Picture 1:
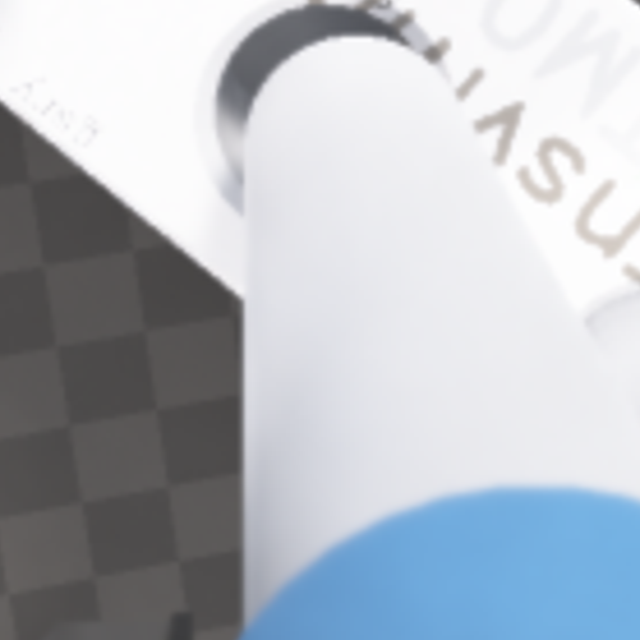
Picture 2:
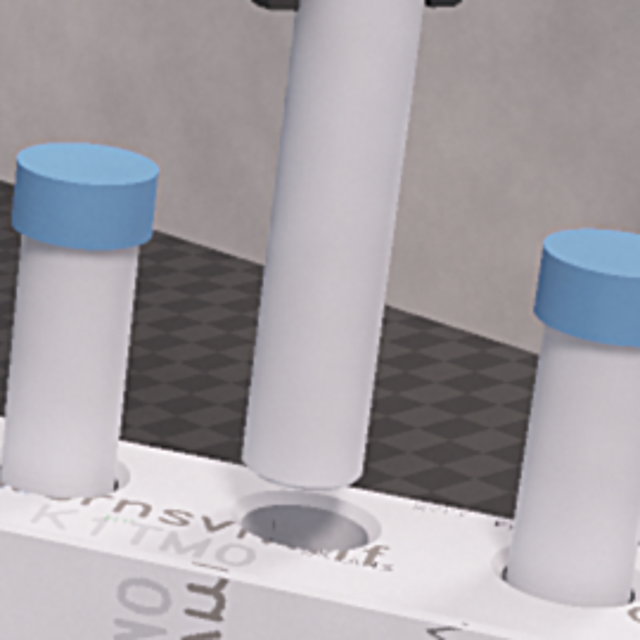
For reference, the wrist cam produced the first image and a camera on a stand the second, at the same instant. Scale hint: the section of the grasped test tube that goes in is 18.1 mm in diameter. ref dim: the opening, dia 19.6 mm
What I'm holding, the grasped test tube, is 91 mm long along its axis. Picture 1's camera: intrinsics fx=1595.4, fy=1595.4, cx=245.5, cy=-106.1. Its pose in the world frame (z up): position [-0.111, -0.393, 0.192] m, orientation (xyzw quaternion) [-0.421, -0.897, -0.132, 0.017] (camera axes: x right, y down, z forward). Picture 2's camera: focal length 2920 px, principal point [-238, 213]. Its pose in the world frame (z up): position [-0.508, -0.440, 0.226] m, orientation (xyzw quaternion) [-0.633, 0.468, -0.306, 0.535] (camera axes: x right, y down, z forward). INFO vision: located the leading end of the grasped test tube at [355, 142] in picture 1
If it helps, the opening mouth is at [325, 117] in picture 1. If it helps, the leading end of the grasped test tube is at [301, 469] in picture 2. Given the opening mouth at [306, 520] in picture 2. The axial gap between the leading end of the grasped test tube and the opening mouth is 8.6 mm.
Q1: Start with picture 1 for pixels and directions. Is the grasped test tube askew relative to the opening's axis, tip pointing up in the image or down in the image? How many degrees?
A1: 0°

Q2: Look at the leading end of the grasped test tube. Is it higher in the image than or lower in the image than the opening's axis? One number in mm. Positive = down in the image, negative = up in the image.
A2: 0.0
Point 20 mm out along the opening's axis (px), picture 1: [338, 182]
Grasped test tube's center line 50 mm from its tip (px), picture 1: [422, 398]
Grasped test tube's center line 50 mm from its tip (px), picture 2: [340, 157]
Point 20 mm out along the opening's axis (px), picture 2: [321, 399]
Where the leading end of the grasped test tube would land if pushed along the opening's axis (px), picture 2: [294, 521]
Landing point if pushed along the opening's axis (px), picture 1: [348, 117]
